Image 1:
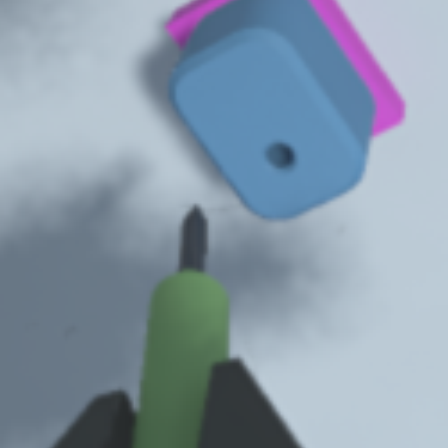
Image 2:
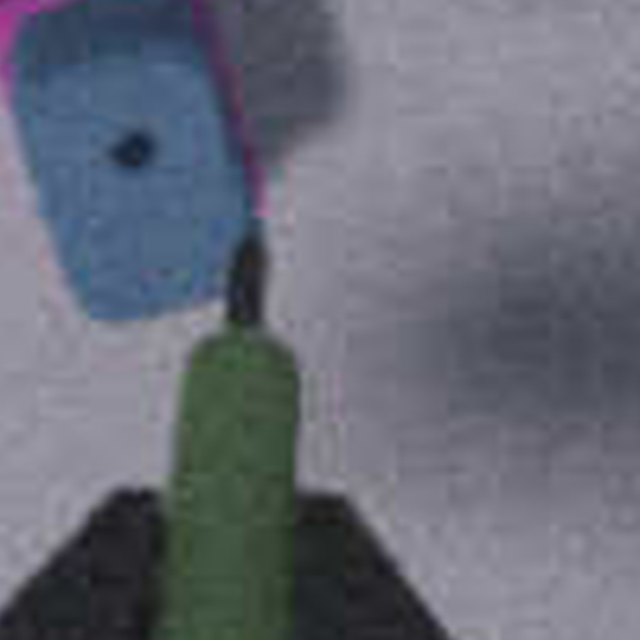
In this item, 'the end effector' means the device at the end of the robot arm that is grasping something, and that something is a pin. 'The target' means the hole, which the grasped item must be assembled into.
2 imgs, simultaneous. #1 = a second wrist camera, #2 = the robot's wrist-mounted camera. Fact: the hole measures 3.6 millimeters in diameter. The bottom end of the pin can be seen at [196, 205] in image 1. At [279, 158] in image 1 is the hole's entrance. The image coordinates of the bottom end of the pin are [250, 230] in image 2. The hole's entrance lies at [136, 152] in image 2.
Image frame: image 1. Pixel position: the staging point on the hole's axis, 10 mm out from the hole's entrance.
[267, 198]
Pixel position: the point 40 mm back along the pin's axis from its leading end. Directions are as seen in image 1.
[183, 405]
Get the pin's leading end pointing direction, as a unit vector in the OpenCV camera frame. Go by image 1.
[0.04, -0.38, 0.93]
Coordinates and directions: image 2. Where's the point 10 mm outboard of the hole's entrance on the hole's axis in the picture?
[148, 203]
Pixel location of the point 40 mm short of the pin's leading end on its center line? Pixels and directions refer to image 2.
[230, 523]
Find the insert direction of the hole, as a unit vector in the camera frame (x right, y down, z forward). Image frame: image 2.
[-0.14, -0.37, 0.92]
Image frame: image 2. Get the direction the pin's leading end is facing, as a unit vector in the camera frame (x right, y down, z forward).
[0.04, -0.38, 0.93]
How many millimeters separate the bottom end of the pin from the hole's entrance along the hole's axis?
12.0 mm
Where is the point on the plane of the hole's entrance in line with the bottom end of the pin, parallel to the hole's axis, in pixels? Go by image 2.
[230, 167]
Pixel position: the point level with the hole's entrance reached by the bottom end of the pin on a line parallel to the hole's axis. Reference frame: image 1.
[214, 157]
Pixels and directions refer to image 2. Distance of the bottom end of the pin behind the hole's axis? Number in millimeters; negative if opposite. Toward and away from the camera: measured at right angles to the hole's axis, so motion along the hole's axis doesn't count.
3.9
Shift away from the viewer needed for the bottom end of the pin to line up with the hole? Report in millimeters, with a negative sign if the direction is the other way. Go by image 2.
-3.9
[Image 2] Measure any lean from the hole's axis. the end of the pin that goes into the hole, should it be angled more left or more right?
left
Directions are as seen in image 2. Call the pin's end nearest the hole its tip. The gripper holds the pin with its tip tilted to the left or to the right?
The tip is tilted to the right.
